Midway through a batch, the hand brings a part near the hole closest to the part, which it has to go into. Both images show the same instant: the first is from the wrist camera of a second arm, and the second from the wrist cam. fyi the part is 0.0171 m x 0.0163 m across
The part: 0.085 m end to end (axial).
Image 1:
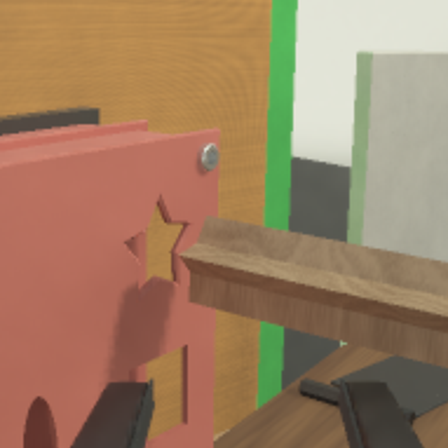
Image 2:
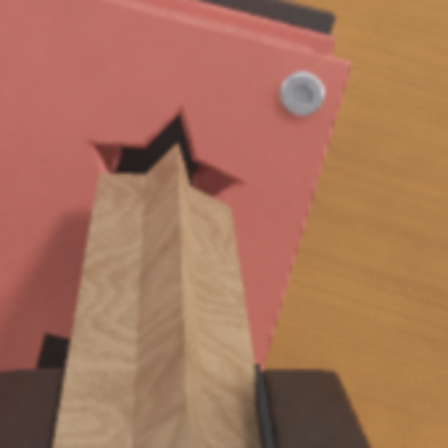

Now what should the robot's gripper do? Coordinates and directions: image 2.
It's lined up and straight, so push it straight in.
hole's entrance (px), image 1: (159, 249)
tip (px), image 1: (205, 259)
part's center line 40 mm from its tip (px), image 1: (390, 301)
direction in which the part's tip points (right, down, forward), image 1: [-0.83, -0.16, 0.53]
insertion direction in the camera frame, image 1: [-0.83, -0.16, 0.54]
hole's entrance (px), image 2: (159, 188)
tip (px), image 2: (159, 210)
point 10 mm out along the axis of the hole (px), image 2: (159, 207)
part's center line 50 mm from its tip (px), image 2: (157, 351)
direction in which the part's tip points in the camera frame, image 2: [-0.01, -0.19, 0.98]
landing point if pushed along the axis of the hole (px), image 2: (159, 188)
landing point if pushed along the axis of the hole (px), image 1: (159, 249)
